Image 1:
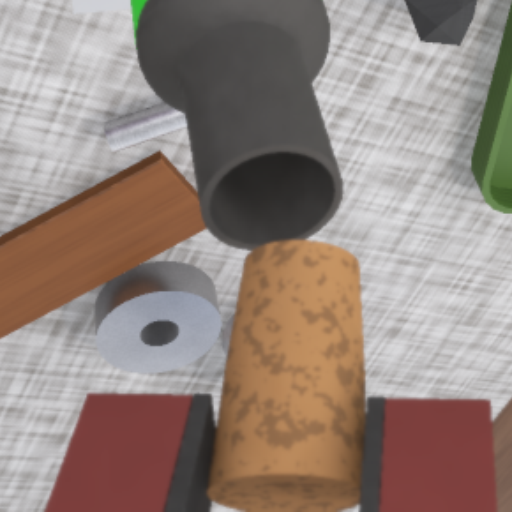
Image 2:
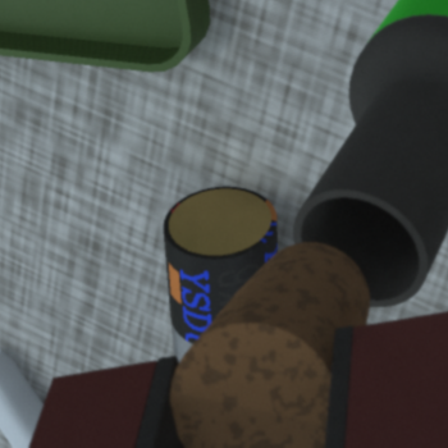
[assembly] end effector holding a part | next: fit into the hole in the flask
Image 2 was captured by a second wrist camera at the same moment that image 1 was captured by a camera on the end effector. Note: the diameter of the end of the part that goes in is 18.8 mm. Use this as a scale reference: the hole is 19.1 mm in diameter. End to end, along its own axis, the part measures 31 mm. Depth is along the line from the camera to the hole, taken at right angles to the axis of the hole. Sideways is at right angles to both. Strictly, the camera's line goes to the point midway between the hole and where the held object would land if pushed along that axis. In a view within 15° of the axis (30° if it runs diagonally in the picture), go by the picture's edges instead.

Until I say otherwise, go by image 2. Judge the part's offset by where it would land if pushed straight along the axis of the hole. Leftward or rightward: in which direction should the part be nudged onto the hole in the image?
Rightward
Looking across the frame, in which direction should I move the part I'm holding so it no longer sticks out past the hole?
To the right.
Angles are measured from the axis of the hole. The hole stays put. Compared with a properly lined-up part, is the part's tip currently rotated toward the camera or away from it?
The tip is rotated 22° away from the camera.
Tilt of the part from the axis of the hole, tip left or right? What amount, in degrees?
1° left
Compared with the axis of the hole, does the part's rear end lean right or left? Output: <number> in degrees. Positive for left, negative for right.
-1
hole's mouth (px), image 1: (273, 199)
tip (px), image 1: (302, 265)
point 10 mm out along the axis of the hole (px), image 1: (284, 247)
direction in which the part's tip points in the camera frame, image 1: [-0.01, -0.80, 0.60]
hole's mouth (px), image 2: (359, 249)
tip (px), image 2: (312, 298)
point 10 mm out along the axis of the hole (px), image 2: (334, 293)
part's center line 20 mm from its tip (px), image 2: (278, 362)
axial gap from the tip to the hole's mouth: 12.8 mm
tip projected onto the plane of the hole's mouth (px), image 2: (345, 242)
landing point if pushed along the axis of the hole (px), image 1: (286, 203)
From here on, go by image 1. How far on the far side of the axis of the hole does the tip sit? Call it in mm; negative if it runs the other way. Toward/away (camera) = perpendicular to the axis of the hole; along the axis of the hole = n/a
1.6
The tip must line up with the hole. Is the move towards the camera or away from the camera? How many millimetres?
1.6 mm towards
